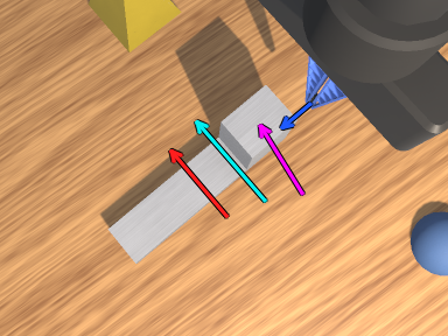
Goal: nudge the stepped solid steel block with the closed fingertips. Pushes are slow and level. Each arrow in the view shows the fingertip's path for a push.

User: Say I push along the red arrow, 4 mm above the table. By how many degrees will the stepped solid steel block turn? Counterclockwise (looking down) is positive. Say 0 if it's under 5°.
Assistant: -45
